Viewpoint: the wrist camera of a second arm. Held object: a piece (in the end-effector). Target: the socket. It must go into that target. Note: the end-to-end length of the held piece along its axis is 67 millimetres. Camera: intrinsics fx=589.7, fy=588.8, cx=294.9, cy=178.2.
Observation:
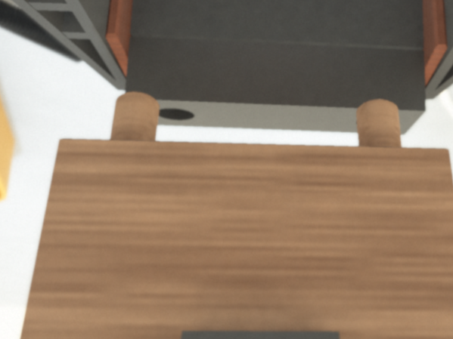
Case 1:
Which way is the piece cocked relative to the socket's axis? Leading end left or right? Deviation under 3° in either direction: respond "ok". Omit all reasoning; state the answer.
ok
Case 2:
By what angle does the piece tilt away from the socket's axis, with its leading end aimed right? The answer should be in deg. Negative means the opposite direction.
-1
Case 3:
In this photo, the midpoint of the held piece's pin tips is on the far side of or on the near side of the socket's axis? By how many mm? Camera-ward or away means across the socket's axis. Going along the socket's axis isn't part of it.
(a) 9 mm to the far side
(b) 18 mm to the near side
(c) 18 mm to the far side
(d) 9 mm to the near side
b
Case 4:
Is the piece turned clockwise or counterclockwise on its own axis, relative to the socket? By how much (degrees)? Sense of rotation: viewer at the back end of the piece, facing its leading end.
0°
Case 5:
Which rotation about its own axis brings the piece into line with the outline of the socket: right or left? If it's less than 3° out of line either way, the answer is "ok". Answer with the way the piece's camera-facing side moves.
ok
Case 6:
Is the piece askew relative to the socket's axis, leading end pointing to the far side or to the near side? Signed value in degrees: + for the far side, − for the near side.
15
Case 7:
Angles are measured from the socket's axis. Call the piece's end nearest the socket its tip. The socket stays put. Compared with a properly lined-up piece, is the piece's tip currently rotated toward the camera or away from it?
The tip is rotated 15° away from the camera.
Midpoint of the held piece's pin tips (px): (259, 105)
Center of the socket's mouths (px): (276, 118)
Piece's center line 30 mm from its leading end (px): (255, 285)
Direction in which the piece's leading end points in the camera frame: [-0.01, -0.89, 0.45]
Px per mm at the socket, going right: 5.2
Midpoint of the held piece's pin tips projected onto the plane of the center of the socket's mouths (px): (259, 84)
